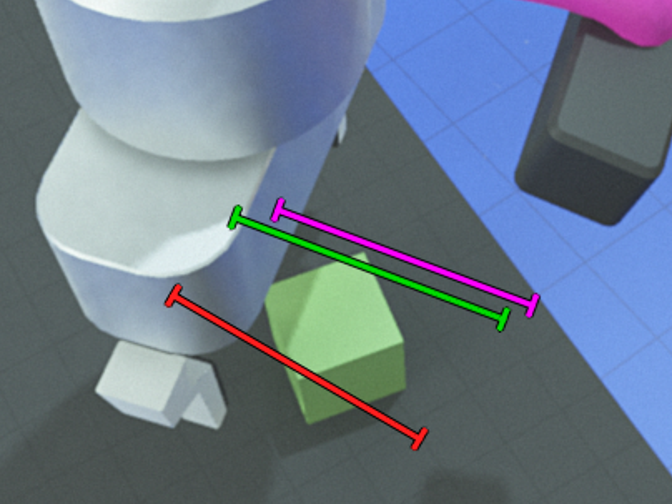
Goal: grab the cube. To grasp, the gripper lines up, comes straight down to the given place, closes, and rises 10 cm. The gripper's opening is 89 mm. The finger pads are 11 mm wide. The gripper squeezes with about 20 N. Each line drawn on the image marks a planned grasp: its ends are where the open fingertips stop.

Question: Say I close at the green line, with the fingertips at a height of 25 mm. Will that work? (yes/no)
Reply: no
